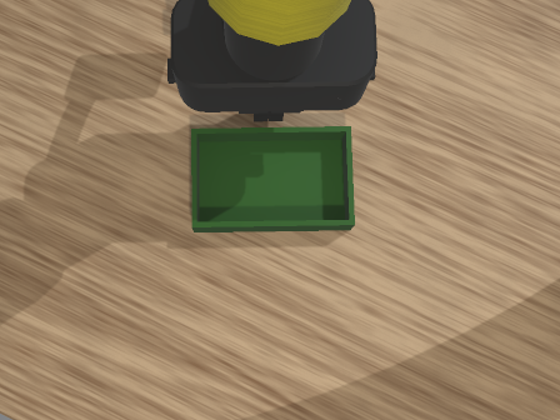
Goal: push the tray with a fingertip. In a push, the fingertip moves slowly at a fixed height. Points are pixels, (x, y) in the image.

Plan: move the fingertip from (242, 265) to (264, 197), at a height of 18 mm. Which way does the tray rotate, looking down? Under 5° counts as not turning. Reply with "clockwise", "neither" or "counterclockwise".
neither
